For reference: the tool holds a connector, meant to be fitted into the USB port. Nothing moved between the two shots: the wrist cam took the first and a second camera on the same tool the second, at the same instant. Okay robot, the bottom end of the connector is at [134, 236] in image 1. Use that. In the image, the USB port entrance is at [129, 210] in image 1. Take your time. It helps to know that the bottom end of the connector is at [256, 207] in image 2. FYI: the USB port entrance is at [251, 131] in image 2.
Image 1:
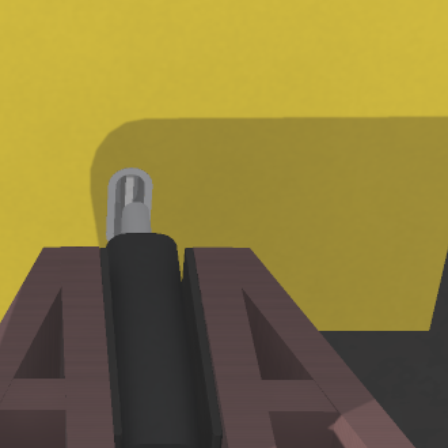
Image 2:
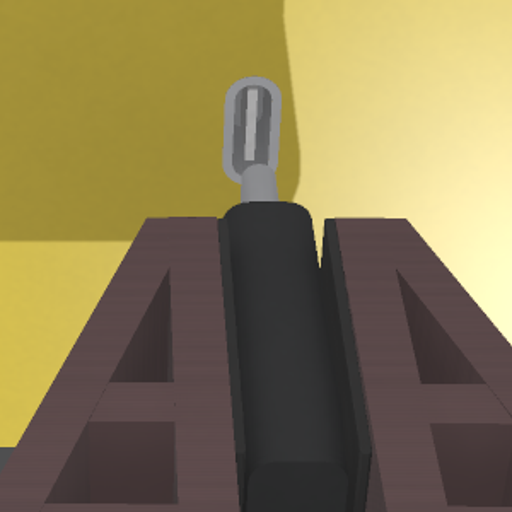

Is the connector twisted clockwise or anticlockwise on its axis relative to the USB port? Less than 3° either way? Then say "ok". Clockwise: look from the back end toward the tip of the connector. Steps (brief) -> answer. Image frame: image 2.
Across its tip, its midline runs from [239, 207] to [273, 207]
Matched to the USB port, that would run from [239, 207] to [273, 207]
So it's rolled about 0°
=> ok
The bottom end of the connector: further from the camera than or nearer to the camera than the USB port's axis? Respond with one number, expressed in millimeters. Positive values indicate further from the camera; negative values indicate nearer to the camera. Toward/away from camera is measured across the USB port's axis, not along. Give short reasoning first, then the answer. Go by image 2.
Image 2: tip at [256, 207], USB port at [251, 131]
Image 1: tip at [134, 236], USB port at [129, 210]
Let g be the gap along the axis, d the offset away from image 2's camera, and s the offset to the right in image 2
s ≈ -0.2 mm
In image 2 it looks 5.7 mm out along the axis: 0.57 g + 0.82 d = 5.7
In image 1 it looks 2.5 mm out along the axis: 0.6 g - 0.8 d = 2.5
Solving: g = 7.0 mm, d = 2.1 mm
=> 2.1
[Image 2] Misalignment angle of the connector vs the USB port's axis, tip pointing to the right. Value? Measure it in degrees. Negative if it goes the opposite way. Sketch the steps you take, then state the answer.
Tip at [256, 207]
20 mm back along its center line: [278, 391]
If it were straight, that would be at [275, 391]
The difference has a component of 2.4 px to the right
At about 15.49 px/mm, that's 2.4 / 15.49 = 0.2 mm
Its back end leans asin(0.2 / 20) = 1° that way, so its tip points to the left
=> -1
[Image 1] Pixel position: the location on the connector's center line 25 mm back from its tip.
[151, 430]
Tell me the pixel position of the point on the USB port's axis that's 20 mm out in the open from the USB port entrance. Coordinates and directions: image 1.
[142, 347]
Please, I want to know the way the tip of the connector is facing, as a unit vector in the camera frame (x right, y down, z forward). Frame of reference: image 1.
[0.04, -0.59, 0.80]
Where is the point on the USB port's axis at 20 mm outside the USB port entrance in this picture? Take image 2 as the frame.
[269, 298]
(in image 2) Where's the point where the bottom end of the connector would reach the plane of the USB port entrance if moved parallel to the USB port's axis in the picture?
[251, 153]
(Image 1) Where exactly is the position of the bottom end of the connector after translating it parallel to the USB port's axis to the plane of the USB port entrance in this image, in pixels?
[129, 192]
